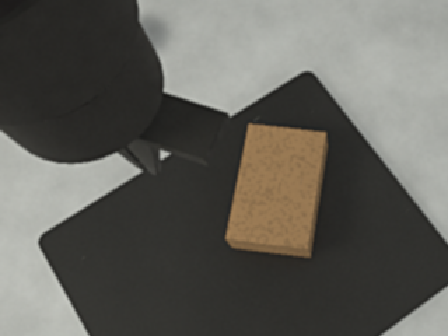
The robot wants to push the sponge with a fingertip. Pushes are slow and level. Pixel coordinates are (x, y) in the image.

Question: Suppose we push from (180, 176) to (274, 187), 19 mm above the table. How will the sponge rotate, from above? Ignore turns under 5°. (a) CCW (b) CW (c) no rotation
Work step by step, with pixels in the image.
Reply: In the image, it goes mostly right.
The center of mass is at (279, 189).
The push's line passes through the center of mass.
Pushing right, through the center of mass, slides it with almost no turn.
Answer: c
